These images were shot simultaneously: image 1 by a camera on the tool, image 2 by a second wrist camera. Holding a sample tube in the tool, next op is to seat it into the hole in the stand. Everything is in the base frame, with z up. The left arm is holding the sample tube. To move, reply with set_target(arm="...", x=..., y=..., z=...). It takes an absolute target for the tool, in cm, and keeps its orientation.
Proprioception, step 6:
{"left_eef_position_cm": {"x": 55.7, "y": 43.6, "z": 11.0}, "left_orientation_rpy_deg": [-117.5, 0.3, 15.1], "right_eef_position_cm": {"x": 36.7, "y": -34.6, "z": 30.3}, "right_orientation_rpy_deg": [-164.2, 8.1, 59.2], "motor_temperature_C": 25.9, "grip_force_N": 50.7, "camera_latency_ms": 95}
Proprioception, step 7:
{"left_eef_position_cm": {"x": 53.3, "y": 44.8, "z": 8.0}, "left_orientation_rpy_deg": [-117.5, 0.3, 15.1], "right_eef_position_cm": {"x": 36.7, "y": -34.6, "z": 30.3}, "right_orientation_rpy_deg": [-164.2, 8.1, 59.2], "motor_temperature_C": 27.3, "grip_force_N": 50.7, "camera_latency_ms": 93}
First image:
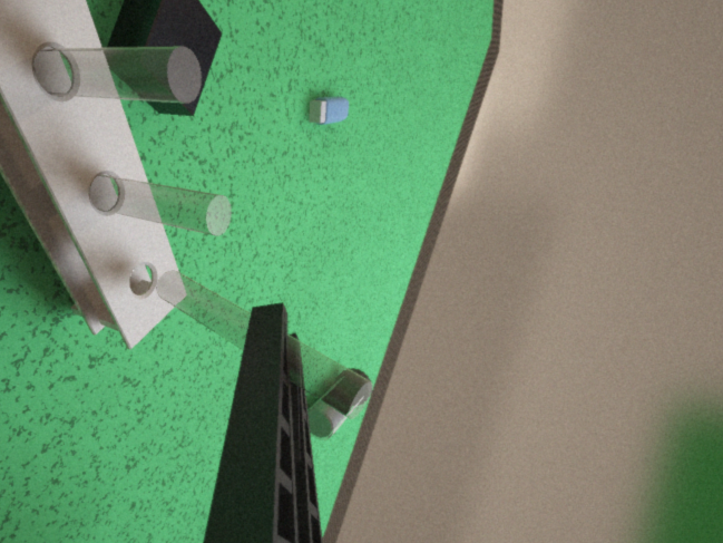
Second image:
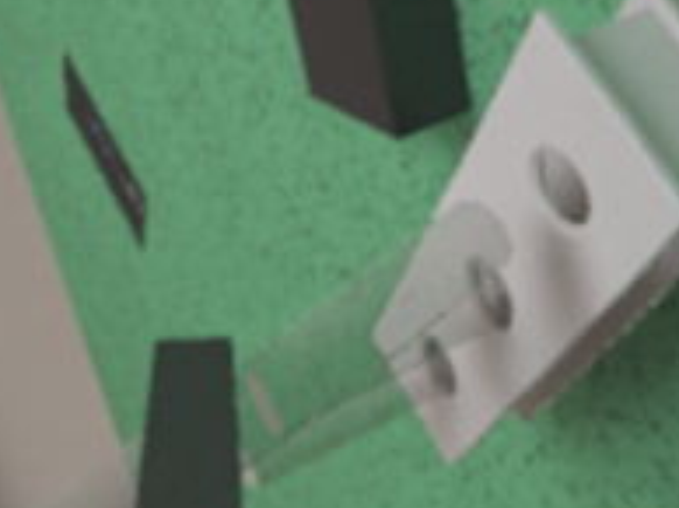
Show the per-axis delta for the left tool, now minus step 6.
{"x": -2.4, "y": 1.2, "z": -3.0}

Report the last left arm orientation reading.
[-117.5, 0.3, 15.1]
